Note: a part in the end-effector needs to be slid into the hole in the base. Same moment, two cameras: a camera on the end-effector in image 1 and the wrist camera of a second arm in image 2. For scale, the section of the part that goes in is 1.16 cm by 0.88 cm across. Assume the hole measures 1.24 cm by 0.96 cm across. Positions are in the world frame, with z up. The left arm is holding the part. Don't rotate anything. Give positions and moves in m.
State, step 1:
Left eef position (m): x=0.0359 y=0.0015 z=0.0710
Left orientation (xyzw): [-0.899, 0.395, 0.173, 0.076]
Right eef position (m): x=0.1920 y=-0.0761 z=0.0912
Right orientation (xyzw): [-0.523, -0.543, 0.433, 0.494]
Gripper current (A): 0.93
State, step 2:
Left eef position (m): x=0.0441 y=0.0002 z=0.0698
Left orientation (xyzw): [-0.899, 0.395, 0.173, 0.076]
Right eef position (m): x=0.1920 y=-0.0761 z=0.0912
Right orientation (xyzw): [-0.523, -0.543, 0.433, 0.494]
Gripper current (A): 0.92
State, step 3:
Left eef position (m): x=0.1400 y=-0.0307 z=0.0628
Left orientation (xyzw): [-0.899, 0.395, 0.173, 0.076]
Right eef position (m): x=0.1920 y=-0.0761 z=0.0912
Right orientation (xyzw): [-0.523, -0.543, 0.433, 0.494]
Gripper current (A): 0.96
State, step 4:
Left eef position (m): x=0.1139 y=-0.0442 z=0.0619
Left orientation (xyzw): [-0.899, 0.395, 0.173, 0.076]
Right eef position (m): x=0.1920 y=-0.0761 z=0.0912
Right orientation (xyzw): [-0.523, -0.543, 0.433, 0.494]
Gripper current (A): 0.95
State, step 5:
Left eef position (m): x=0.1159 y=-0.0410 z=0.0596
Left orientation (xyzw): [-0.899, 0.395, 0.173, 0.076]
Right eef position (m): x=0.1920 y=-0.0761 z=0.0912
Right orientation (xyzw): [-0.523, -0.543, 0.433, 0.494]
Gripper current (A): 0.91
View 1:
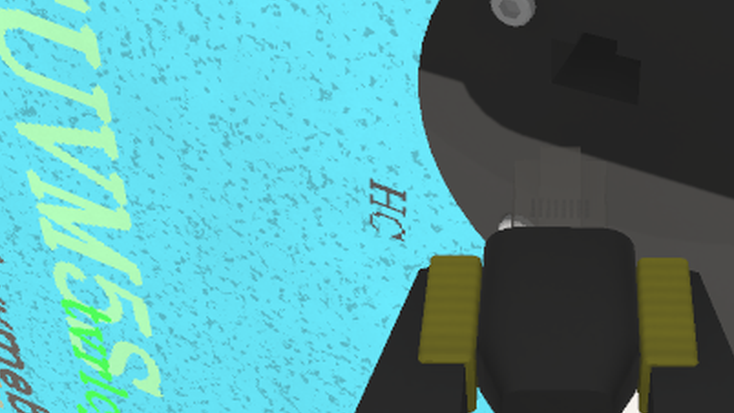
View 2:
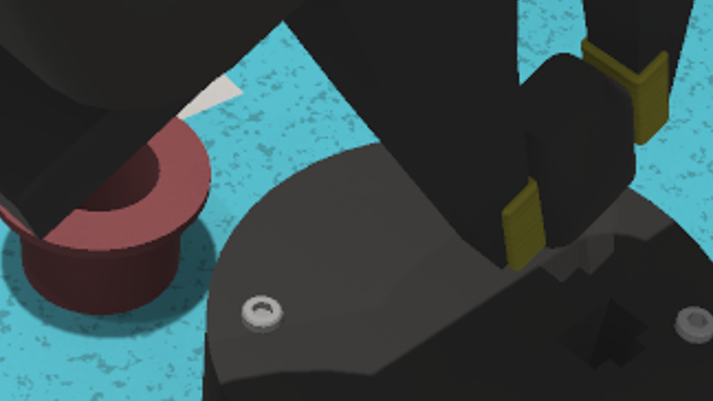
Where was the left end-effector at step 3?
x=0.1400 y=-0.0307 z=0.0628
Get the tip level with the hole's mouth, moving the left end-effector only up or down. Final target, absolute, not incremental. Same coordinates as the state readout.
x=0.1159 y=-0.0410 z=0.0478
